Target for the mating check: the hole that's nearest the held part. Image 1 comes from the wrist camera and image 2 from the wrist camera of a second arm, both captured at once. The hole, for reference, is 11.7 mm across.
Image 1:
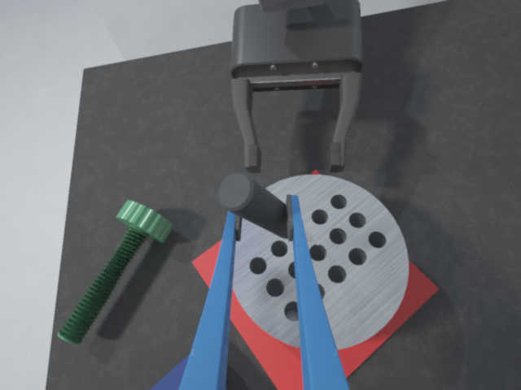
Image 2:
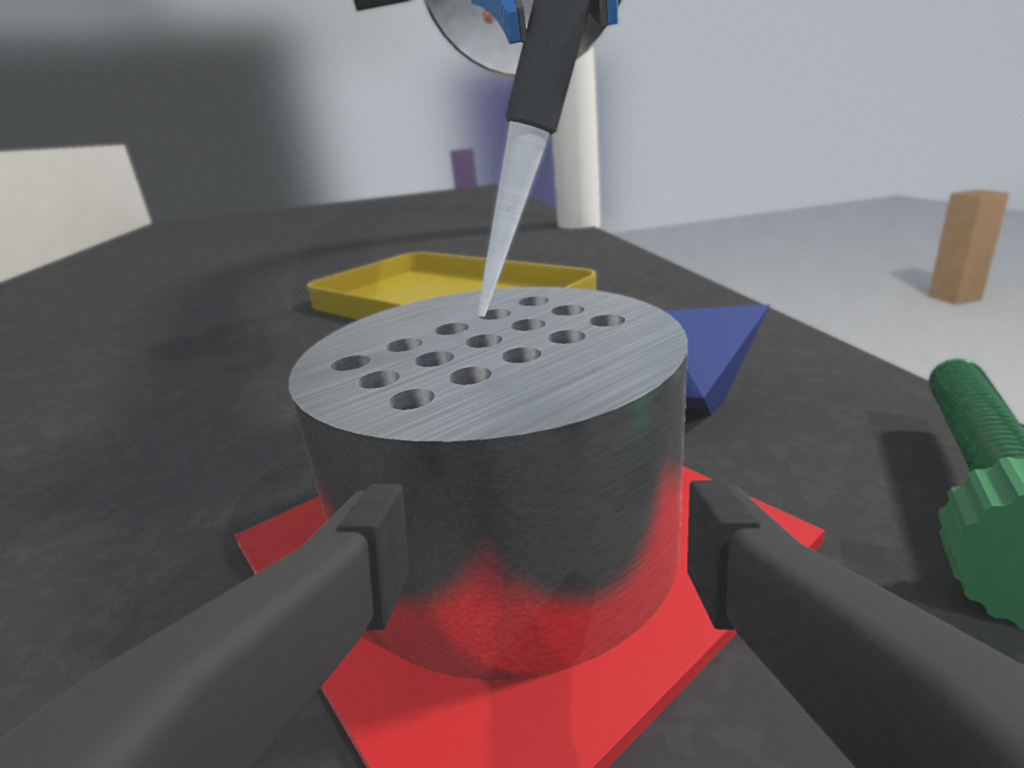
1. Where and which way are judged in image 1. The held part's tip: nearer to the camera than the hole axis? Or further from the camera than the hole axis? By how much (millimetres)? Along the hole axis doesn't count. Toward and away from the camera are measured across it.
Further, 3 mm
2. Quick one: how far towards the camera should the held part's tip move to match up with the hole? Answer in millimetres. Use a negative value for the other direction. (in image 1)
3
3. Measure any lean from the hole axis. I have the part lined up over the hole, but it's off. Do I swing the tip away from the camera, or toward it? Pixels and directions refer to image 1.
Toward the camera.
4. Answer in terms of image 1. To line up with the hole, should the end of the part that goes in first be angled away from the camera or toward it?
toward
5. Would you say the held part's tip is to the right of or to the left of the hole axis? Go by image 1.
Left
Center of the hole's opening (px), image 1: [317, 252]
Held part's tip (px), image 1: [318, 243]
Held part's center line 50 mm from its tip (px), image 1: [290, 226]
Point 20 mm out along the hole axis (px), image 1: [320, 243]
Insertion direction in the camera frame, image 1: [0.08, 0.43, 0.90]
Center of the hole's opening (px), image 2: [483, 340]
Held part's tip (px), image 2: [481, 315]
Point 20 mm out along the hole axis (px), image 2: [476, 278]
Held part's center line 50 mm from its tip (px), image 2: [526, 141]
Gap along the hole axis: 10 mm
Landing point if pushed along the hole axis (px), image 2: [484, 344]
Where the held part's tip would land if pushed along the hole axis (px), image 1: [316, 247]
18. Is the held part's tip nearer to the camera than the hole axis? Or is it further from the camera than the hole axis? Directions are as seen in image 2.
Nearer
